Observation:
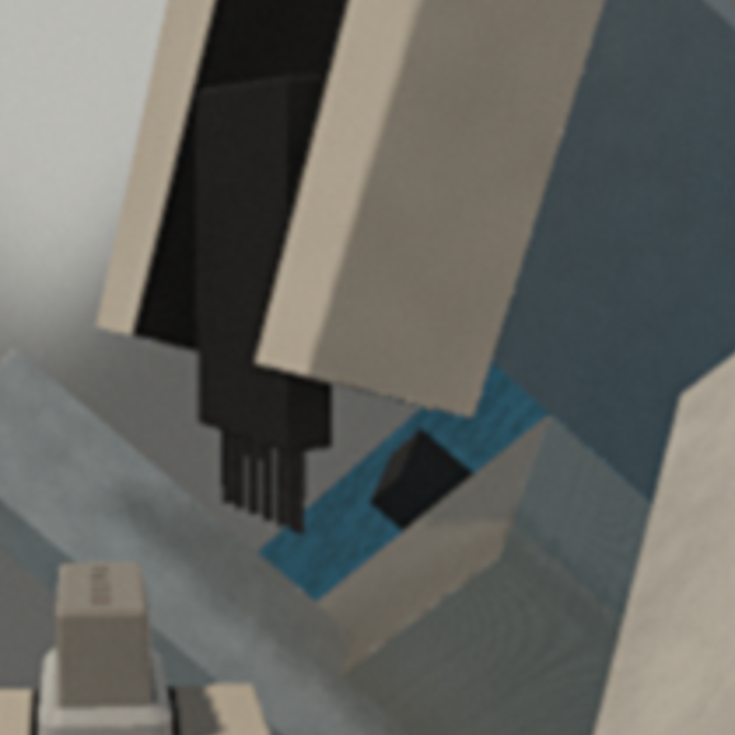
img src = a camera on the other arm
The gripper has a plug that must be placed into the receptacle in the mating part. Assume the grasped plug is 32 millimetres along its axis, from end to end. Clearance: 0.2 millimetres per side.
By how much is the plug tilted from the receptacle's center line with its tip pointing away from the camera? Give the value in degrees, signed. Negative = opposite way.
2.3

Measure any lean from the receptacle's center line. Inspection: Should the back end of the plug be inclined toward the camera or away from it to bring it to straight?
The back end should be inclined 2.3° away from the camera.

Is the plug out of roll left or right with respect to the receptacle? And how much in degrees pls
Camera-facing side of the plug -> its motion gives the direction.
19.0° right

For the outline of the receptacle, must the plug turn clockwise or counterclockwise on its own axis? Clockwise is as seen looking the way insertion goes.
Clockwise

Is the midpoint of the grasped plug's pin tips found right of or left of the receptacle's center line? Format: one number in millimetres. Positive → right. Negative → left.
12.3

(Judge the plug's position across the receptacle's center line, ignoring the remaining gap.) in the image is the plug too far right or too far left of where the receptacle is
too far right

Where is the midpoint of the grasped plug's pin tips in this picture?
[261, 516]

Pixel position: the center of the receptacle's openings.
[101, 584]

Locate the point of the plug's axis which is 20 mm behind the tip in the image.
[260, 250]

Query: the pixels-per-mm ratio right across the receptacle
13.0

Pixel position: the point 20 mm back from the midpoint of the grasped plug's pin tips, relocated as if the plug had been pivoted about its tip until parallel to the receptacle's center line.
[260, 249]

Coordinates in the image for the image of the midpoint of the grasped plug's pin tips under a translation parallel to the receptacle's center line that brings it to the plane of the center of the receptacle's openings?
[261, 582]

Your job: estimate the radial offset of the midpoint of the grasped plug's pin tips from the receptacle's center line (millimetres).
12.3
